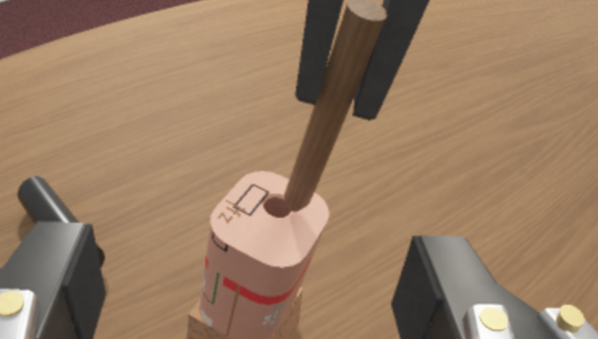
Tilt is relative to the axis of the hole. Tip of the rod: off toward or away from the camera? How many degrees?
Away, 10°
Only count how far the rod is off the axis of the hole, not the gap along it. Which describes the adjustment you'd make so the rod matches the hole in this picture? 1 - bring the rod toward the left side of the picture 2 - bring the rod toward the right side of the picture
1
